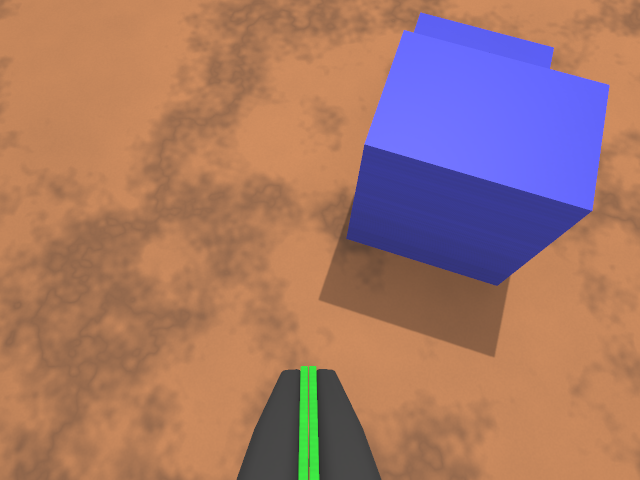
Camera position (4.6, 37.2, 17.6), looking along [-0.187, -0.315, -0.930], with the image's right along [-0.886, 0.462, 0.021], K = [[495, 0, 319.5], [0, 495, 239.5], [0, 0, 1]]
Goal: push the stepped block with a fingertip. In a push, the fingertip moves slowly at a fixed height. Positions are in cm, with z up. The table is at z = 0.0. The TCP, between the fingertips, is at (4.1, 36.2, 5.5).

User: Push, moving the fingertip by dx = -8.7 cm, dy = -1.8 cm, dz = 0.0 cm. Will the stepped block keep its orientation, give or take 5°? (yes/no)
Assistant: no

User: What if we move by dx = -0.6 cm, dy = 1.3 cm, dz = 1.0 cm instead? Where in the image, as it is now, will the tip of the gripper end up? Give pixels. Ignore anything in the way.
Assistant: (359, 422)
